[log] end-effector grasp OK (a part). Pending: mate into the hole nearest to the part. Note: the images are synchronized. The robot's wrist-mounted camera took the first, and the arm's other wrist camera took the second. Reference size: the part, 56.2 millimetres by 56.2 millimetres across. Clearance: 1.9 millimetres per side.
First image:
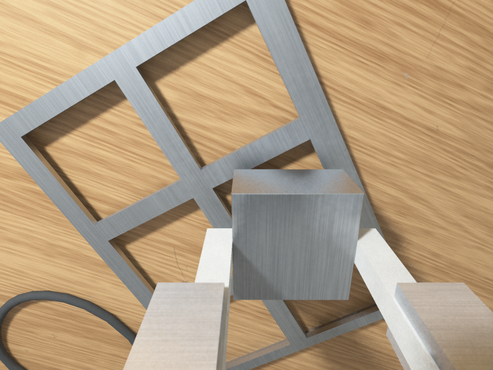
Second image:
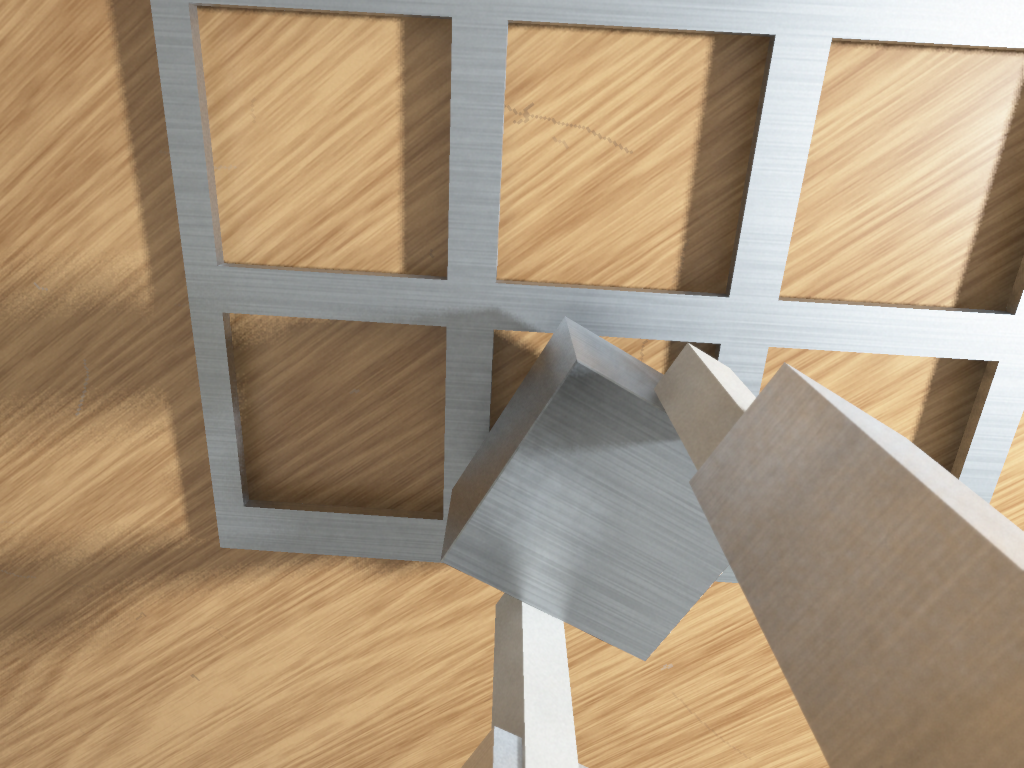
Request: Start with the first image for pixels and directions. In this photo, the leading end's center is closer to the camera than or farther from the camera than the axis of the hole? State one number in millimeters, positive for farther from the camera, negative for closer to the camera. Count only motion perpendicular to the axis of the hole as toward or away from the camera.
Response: 0.6
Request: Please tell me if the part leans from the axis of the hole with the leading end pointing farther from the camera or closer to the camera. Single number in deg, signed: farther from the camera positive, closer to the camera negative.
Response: 2
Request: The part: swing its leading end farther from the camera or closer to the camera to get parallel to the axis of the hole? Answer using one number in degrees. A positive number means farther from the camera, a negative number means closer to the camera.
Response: -2
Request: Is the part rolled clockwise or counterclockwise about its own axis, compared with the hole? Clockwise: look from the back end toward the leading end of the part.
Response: Clockwise
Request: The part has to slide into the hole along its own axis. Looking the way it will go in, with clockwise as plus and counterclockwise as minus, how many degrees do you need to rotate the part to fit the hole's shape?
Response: -28°
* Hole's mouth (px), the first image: x=283, y=207
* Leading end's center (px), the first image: x=286, y=217
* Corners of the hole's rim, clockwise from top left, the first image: x=212, y=188, x=310, y=139, x=350, y=225, x=260, y=265
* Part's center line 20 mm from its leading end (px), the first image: x=290, y=236
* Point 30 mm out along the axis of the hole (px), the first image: x=290, y=235
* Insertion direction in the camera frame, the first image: [-0.02, -0.40, 0.92]
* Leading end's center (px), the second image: x=596, y=456
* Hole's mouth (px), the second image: x=595, y=438
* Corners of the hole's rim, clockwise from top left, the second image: x=493, y=329, x=721, y=343, x=686, y=536, x=484, y=522
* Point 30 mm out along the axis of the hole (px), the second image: x=605, y=494
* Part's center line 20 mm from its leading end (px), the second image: x=607, y=496
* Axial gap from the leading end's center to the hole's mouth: 11.3 mm
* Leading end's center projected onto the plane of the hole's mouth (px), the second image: x=593, y=438
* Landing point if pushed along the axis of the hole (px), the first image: x=283, y=208
